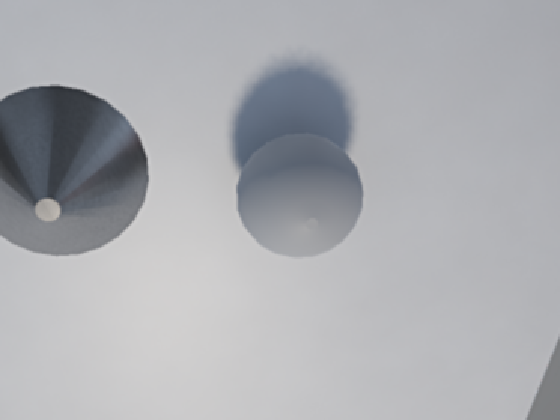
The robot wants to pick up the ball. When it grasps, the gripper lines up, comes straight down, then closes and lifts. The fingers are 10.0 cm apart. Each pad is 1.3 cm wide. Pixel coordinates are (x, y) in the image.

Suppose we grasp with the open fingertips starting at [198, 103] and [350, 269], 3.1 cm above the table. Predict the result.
It's held firmly, and lifts cleanly.
